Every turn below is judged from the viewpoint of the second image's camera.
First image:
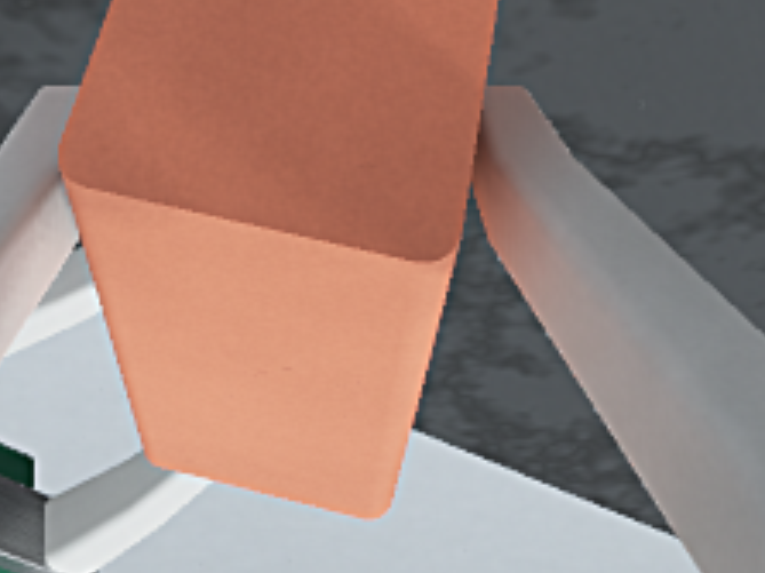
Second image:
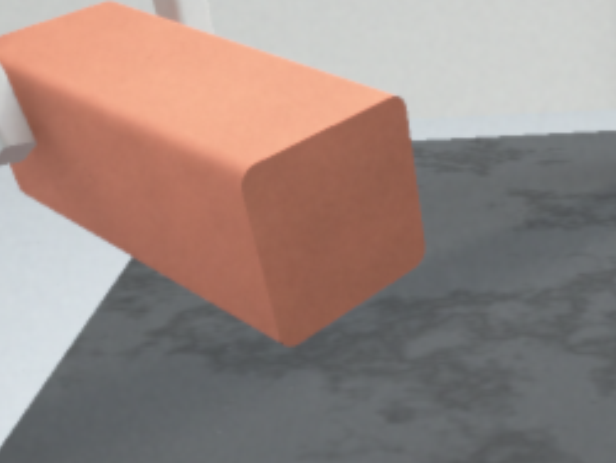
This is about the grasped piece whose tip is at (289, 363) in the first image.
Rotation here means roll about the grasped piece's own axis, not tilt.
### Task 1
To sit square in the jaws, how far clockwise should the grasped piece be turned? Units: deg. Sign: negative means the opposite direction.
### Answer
13

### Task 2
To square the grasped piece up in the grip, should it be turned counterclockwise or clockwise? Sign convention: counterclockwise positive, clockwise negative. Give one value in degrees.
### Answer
-13
